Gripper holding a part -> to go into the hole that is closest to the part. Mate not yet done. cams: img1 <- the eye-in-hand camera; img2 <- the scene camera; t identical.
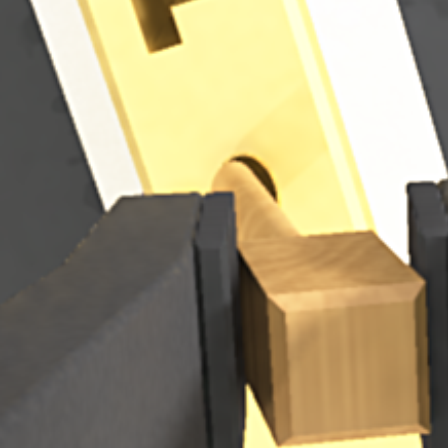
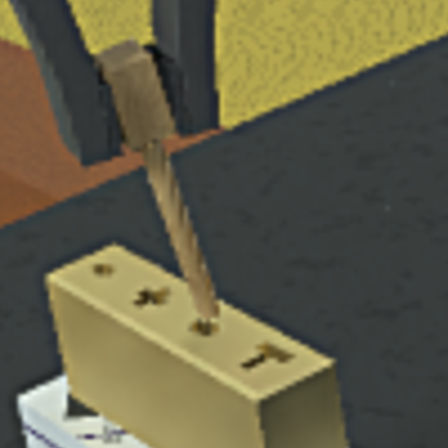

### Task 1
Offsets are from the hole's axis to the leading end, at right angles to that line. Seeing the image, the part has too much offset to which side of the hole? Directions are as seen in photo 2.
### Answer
The right

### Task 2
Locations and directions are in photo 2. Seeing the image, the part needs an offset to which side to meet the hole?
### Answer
The left

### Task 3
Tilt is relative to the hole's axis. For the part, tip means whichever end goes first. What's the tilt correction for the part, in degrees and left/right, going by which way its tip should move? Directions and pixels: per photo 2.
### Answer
8° left

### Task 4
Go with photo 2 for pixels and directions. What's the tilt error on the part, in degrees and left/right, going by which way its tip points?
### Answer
8° right

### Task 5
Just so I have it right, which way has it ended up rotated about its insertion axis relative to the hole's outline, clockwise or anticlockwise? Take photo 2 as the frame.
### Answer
Clockwise

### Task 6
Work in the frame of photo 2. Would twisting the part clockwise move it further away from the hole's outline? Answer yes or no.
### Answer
Yes

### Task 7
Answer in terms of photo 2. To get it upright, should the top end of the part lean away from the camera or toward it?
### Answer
away

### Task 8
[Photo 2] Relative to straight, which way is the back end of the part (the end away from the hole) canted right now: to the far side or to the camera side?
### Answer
Camera side

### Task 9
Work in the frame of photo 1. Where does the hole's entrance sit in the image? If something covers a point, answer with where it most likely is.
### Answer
[249, 194]

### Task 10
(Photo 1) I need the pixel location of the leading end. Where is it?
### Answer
[234, 199]

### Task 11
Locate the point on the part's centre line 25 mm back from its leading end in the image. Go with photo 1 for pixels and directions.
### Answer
[268, 247]

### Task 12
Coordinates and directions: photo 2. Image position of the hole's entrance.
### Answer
[205, 326]

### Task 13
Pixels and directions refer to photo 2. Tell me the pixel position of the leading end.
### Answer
[208, 310]

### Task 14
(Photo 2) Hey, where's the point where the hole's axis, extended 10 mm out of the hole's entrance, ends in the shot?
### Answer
[198, 287]

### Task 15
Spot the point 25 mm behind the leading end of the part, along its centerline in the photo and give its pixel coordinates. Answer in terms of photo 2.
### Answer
[176, 217]

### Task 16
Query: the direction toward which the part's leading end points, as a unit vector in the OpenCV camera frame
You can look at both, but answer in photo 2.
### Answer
[0.29, 0.84, 0.45]

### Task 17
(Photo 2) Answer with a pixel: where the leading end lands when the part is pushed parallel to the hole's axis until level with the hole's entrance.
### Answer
[211, 325]

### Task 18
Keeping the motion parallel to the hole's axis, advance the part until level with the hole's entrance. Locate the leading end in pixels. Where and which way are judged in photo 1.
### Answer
[236, 191]

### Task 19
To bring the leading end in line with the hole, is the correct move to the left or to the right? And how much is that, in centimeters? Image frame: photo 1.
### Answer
0.14 cm right

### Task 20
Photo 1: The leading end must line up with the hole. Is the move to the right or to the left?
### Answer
right
